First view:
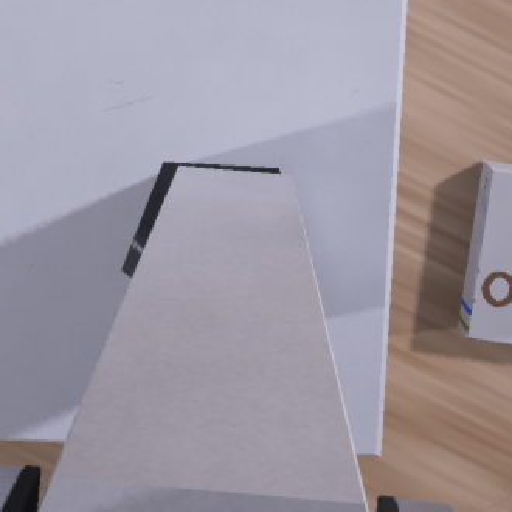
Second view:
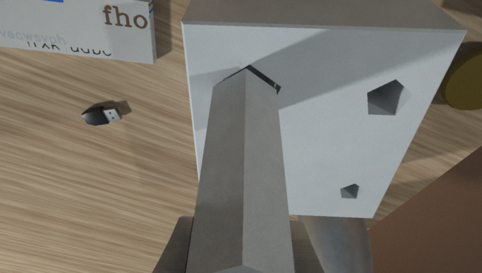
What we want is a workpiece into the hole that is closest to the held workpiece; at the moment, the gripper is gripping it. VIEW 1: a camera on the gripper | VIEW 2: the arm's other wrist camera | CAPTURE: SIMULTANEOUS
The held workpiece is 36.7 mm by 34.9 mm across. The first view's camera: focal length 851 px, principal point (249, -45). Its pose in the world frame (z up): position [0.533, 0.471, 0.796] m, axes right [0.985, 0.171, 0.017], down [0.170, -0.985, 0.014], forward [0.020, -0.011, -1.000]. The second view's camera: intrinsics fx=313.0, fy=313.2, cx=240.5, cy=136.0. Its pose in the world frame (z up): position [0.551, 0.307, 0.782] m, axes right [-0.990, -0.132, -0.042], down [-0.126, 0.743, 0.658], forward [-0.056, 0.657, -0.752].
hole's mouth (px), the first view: (216, 244)
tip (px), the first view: (228, 249)
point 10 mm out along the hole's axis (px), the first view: (215, 263)
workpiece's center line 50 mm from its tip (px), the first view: (219, 357)
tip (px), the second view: (244, 96)
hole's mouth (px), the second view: (248, 94)
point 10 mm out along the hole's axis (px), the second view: (248, 104)
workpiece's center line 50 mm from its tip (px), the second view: (242, 160)
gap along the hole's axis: 2.3 mm
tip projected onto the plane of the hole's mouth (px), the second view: (244, 94)
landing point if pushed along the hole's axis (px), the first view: (228, 245)

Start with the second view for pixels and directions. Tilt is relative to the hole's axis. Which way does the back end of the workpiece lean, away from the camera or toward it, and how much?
Away from the camera, 3.0 degrees.

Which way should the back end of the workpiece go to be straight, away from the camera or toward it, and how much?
Toward the camera, 3.0 degrees.

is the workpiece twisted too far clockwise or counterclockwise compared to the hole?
clockwise

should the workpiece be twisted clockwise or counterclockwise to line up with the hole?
counterclockwise

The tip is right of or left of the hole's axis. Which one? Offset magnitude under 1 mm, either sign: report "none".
left

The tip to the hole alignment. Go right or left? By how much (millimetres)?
right, 2.4 mm

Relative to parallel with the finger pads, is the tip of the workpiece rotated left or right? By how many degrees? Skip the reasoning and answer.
0.0°

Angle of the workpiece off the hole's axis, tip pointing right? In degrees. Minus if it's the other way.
-1.2

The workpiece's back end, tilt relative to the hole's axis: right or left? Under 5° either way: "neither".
neither
